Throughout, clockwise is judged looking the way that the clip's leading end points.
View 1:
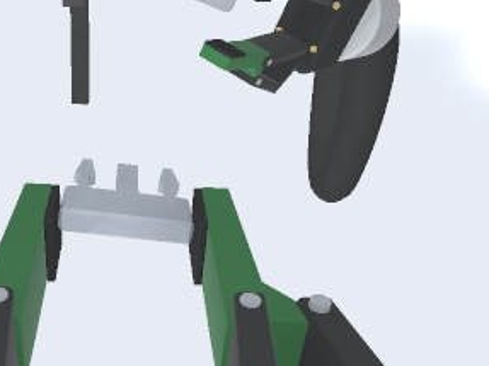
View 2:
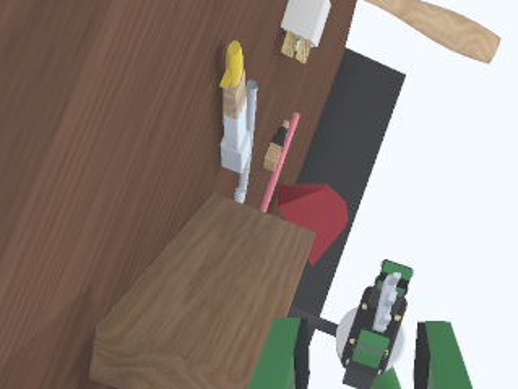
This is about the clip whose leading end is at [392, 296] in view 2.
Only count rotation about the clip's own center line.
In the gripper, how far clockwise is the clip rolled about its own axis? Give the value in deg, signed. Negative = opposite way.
6
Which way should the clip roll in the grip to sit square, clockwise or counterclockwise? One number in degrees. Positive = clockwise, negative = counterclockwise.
-6
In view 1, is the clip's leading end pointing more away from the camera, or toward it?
Away
